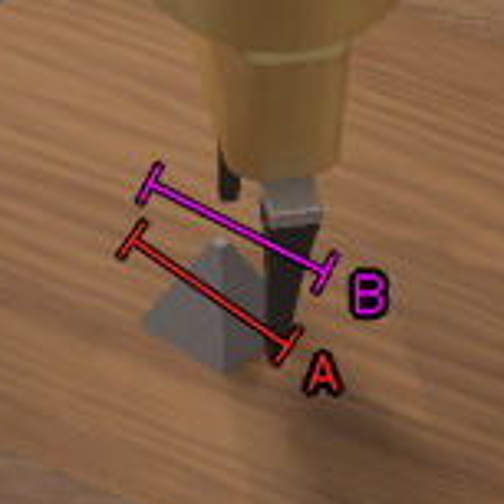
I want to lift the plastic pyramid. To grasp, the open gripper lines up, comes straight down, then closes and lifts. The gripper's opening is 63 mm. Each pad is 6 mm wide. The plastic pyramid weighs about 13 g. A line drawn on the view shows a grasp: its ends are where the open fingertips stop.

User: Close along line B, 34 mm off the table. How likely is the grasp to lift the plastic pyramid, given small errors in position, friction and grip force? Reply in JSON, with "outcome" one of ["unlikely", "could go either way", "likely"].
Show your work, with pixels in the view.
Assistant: Open fingertips: (149, 183) and (325, 272)
Way in: clear.
Between the pads: nothing. They close 5 mm short of it.
Answer: {"outcome": "unlikely"}
